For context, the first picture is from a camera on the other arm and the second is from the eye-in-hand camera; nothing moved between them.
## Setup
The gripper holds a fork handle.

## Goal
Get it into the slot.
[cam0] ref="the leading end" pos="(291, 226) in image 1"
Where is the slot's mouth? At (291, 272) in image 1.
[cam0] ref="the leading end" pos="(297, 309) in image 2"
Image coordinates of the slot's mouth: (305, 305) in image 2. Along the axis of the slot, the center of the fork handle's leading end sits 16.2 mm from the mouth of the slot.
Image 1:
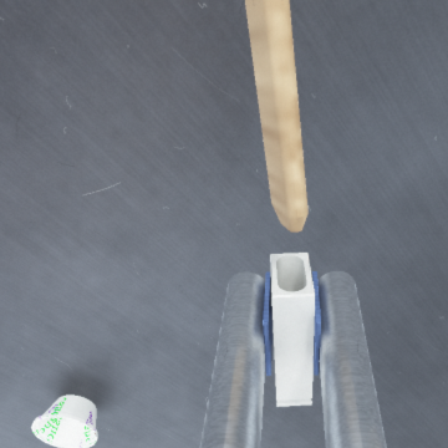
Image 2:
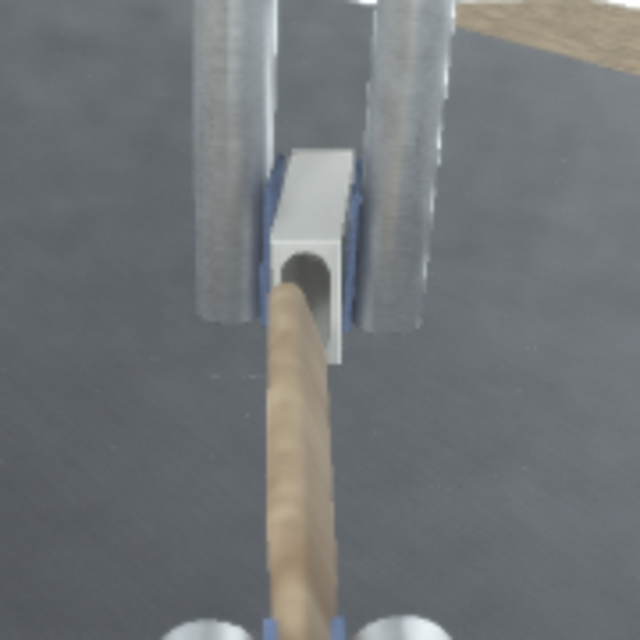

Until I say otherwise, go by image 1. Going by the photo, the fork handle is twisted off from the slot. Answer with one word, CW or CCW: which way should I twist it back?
CW

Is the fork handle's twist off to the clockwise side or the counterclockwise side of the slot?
counterclockwise

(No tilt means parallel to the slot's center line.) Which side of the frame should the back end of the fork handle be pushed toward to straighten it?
Right

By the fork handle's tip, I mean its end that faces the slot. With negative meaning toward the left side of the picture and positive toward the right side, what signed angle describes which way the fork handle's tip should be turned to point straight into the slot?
-5°
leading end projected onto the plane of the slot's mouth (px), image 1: (291, 288)
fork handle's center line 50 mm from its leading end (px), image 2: (303, 577)
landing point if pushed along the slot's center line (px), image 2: (306, 260)
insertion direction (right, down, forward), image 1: [0.01, 0.79, 0.61]
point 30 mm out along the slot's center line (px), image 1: (289, 149)

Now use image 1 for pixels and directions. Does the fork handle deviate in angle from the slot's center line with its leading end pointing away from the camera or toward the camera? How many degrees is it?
toward, 7°

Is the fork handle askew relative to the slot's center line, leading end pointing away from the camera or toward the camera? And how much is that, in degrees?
toward, 7°
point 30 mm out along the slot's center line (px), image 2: (287, 407)
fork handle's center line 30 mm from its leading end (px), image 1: (273, 64)

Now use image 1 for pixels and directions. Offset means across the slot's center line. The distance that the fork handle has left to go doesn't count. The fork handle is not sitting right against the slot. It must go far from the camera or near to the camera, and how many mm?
Far from the camera, by 7 mm.

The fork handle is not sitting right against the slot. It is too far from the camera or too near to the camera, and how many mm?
Too near to the camera, by 7 mm.
